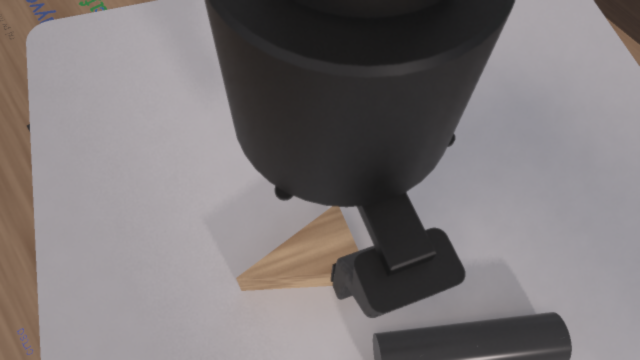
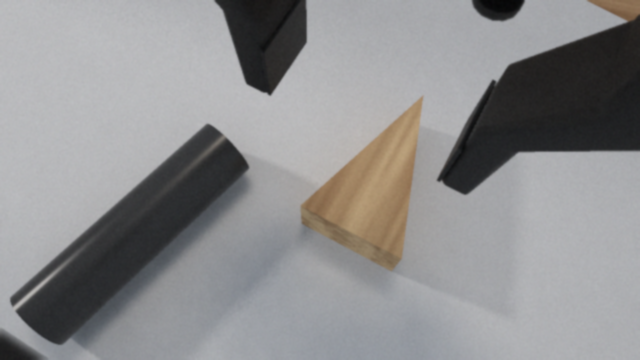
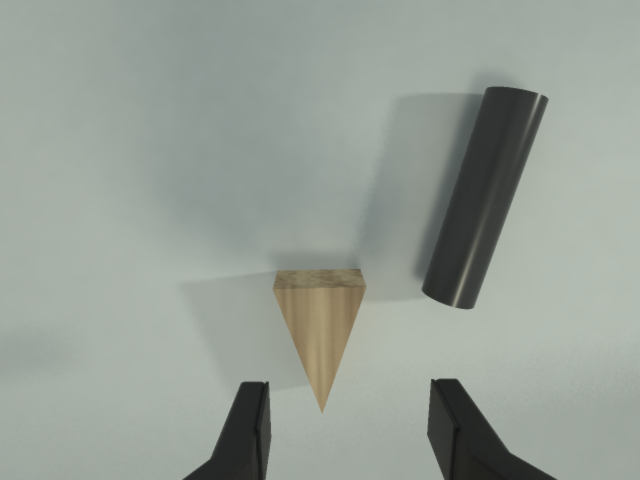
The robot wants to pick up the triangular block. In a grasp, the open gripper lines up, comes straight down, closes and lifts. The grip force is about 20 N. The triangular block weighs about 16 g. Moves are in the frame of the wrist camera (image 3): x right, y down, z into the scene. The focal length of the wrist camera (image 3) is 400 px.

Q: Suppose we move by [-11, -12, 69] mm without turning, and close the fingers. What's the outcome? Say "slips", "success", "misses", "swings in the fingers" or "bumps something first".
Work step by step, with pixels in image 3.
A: Open fingertips: [266, 320] and [365, 319]
Their height above the table: 7 mm
Way in: clear.
The fingers overlap it by 16 mm from their tips.
Width at the pads: 30 mm
Once gripped, the pads press on it about 20° from head-on.
Weight: about 16 g
Center of mass: [320, 320], 2 mm horizontally from the middle of where it's gripped
The pads can hold that.
Answer: success
